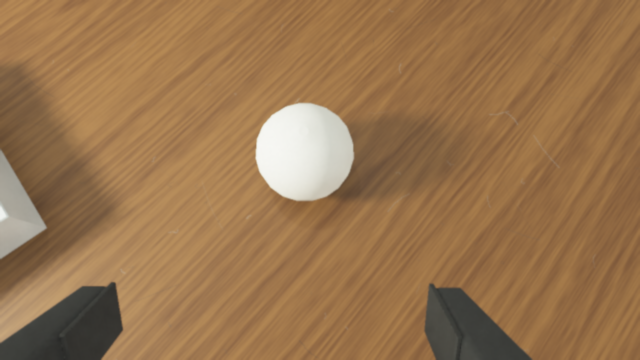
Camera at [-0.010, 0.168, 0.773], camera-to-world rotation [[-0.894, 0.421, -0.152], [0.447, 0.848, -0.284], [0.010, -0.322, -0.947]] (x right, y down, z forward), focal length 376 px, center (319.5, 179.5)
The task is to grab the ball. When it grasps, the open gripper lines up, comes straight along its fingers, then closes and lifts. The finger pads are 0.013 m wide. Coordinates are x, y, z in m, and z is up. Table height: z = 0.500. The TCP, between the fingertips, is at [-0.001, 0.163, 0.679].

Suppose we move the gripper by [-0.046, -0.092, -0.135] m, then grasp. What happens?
It's held firmly, and lifts cleanly.

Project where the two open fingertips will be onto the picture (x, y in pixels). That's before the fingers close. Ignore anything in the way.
[247, 142] and [356, 143]

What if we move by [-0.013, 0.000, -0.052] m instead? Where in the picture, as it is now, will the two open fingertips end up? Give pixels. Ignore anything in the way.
[223, 290] and [417, 290]

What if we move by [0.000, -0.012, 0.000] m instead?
[105, 260] and [400, 261]
